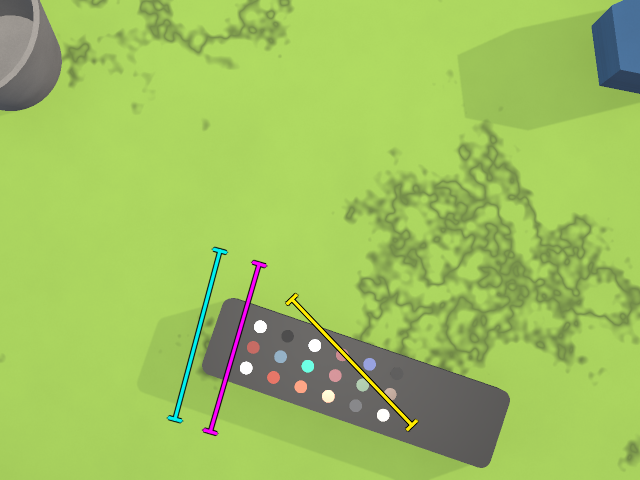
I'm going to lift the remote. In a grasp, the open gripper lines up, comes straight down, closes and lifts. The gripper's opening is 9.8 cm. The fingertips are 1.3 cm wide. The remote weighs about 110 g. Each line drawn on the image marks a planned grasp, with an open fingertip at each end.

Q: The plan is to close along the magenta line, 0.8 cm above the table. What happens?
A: It's held firmly, and lifts cleanly.
